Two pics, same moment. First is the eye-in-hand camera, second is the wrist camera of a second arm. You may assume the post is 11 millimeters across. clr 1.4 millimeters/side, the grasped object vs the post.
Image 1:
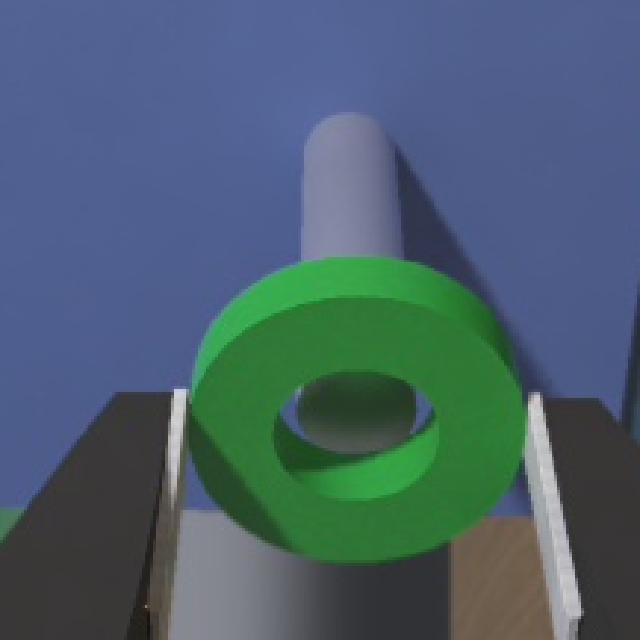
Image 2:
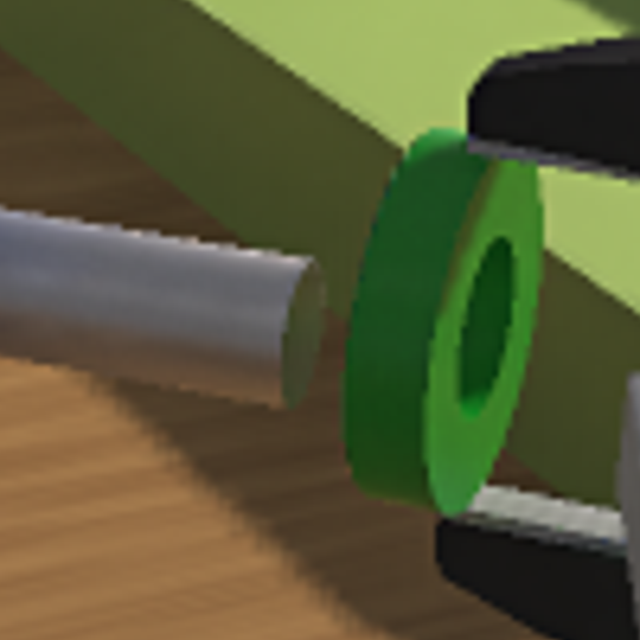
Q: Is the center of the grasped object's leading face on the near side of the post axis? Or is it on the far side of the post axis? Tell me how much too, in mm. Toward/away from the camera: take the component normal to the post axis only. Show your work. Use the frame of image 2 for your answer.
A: Image 2: leading end at x=404, y=311, post at x=302, y=334
Image 1: leading end at x=354, y=390, post at x=356, y=410
Let g be the gap along the axis, d the offset away from image 2's camera, and s the offset downward in image 2
s ≈ -2.9 mm
In image 2 it looks 7.1 mm out along the axis: 0.97 g + 0.26 d = 7.1
In image 1 it looks -1.7 mm out along the axis: 0.57 g - 0.73 d + 0.36 s = -1.7
Solving: g = 5.9 mm, d = 5.5 mm
Answer: far side, 5.5 mm
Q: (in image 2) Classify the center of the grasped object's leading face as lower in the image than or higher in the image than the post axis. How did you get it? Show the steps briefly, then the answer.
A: Leading end at x=404, y=311, post at x=302, y=334
Gap along the axis ≈ 5.9 mm
Pushed straight on, it lands at x=328, y=299
Its miss has a component of 38.9 px toward the top of the picture
Scale that way ≈ 13.58 px/mm
Offset = 38.9 / 13.58 = 2.9 mm
Answer: higher
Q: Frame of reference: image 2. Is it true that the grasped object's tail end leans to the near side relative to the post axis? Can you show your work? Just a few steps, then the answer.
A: If it were straight, the grasped object would be seen about 77° from end-on
It's seen about 74° from end-on
Its tail end leans 77 - 74 = 3° to the near side, so its leading end points to the far side
Answer: yes
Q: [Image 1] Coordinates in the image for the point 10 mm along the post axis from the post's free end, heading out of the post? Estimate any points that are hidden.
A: x=358, y=477
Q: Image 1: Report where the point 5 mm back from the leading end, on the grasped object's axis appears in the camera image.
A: x=355, y=426
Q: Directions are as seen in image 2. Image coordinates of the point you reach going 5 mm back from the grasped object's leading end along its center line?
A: x=469, y=324
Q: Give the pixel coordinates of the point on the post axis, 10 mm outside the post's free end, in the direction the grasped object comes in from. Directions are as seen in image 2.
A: x=435, y=356
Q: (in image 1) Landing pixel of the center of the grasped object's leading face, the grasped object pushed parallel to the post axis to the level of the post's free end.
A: x=353, y=353
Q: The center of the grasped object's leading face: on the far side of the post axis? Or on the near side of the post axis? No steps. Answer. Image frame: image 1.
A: near side
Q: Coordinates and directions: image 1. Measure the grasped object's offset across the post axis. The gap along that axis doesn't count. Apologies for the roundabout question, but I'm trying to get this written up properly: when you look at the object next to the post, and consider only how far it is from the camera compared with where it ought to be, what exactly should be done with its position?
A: Move it farther from the camera
